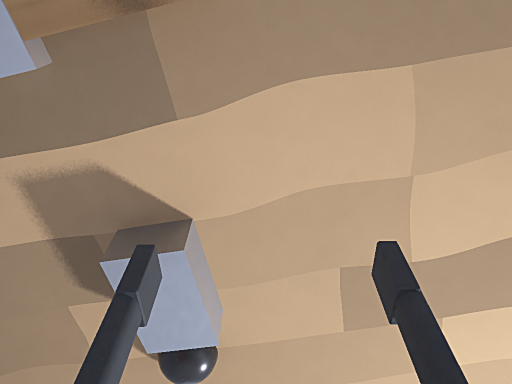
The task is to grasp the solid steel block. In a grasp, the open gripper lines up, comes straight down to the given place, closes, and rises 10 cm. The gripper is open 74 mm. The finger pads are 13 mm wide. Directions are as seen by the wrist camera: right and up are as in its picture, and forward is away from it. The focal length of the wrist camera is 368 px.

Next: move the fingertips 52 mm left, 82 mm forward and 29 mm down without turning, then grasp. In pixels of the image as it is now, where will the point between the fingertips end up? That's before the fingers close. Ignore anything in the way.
(171, 284)

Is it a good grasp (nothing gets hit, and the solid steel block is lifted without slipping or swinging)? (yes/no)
yes

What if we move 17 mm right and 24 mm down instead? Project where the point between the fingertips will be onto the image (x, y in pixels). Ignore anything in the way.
(316, 329)

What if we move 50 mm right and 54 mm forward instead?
(364, 239)

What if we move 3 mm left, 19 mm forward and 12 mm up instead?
(256, 221)

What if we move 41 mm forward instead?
(263, 243)

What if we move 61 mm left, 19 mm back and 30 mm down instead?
(59, 373)

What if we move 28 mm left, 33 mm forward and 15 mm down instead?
(200, 280)

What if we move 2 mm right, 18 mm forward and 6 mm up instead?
(269, 235)
